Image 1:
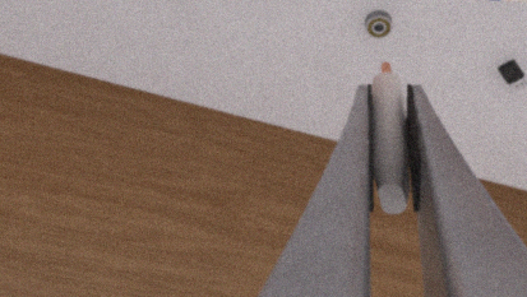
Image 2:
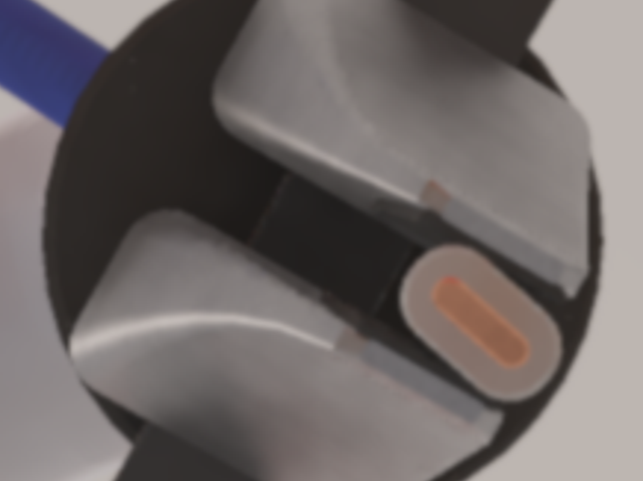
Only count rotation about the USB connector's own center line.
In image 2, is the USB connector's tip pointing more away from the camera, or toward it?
Toward
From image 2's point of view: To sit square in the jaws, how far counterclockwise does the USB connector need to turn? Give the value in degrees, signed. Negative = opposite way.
11
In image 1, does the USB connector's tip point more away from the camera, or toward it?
Away
